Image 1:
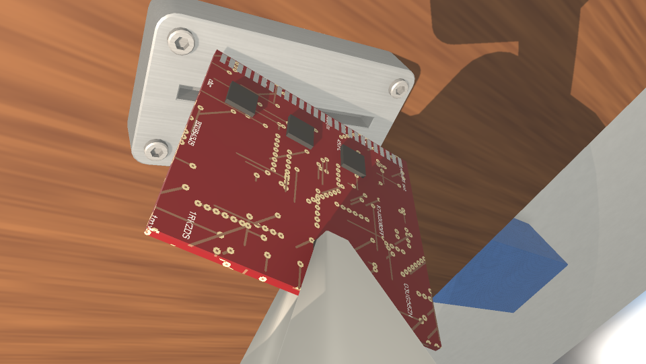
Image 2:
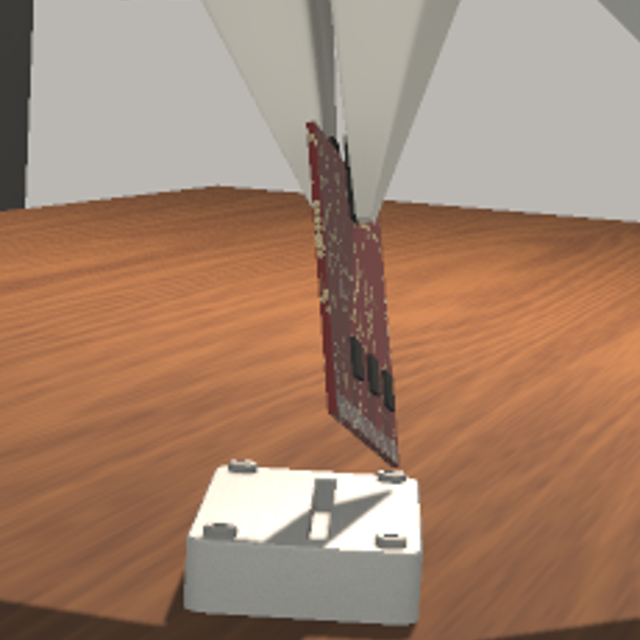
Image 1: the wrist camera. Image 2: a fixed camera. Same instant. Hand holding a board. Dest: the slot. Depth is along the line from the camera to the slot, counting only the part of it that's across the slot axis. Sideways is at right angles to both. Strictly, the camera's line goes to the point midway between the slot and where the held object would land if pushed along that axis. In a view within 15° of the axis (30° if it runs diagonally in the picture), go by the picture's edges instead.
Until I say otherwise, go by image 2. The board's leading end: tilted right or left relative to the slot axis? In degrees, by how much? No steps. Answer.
right, 7.8°

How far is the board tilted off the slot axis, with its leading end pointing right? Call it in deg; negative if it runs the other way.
7.8

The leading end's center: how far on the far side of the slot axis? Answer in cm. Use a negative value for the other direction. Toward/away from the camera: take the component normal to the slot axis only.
-0.14

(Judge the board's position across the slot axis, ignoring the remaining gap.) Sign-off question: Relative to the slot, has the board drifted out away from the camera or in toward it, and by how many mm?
In toward the camera, 1.4 mm

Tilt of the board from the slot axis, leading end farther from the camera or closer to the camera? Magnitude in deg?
closer, 21.1°

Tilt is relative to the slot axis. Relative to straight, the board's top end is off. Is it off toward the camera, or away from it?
away

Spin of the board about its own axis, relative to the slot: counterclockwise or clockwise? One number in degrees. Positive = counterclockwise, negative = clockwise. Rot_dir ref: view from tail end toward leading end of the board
-11.4

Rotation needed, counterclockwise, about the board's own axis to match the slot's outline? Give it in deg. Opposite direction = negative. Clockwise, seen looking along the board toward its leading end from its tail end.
11.4
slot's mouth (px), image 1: (286, 109)
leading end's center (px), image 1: (318, 112)
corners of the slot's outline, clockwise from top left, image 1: (180, 85), (374, 118), (369, 128), (177, 99)
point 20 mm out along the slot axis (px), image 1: (313, 154)
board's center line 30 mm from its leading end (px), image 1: (315, 199)
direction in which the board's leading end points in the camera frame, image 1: [0.01, -0.67, 0.74]
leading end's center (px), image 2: (366, 442)
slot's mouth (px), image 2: (322, 506)
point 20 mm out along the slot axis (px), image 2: (328, 398)
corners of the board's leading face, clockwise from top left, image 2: (328, 414), (338, 413), (398, 466), (390, 467)
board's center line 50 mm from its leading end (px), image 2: (345, 178)
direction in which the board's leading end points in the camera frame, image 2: [0.08, 0.98, -0.19]
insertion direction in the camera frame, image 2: [-0.07, 0.98, 0.16]
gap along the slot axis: 1.26 cm
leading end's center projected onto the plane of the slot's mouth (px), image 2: (361, 510)
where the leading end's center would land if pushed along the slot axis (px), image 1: (300, 86)
